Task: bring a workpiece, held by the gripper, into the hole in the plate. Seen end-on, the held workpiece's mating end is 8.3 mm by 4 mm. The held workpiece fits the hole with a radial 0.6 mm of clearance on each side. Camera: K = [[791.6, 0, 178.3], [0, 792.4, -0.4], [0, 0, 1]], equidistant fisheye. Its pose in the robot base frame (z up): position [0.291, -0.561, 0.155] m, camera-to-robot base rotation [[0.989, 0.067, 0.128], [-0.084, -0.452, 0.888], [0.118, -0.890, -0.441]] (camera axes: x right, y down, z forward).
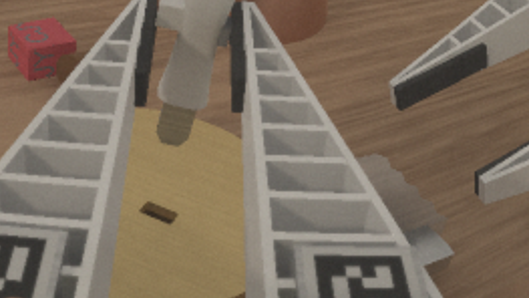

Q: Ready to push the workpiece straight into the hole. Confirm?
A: No. Swing the workpiece's top 5.6 degrees to the left, pivoting on its leading end. Roll it 20.9 degrees clockwise, as seen from its top. Move the workpiece 7 mm toward the viewer. Then slide it straight in.
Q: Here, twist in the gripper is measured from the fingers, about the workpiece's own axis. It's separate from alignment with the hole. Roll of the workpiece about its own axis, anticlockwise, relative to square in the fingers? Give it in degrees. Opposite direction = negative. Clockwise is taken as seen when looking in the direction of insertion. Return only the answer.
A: -2.4
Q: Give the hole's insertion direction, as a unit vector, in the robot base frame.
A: [0.00, 0.00, -1.00]
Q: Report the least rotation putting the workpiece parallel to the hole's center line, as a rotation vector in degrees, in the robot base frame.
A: [-3, -5, 0]
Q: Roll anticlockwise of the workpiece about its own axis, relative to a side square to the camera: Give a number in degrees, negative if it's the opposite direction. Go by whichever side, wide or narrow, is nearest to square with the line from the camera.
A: 3.9
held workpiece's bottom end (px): [169, 142]
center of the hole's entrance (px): [158, 212]
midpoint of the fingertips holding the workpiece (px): [194, 15]
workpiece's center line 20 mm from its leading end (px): [186, 79]
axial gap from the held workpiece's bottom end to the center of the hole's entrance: 18 mm
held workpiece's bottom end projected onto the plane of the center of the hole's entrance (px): [162, 196]
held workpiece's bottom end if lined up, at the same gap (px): [166, 158]
